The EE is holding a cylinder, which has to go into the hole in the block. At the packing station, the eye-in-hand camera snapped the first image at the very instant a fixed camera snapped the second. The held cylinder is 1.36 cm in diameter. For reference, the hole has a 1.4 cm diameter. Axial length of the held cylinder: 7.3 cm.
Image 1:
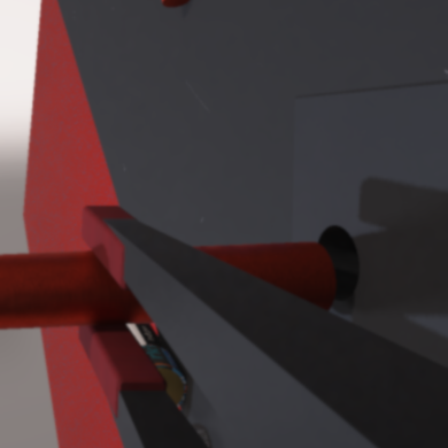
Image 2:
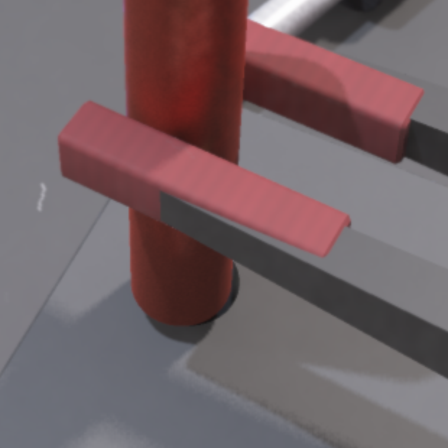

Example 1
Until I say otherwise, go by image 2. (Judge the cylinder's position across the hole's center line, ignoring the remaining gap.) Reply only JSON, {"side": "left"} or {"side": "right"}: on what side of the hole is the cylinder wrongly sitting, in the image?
{"side": "left"}

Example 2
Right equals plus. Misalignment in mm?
-1 mm

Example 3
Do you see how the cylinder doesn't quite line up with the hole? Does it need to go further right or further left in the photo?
It needs to go further right.

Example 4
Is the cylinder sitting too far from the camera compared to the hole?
No

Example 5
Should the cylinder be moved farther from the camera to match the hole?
Yes
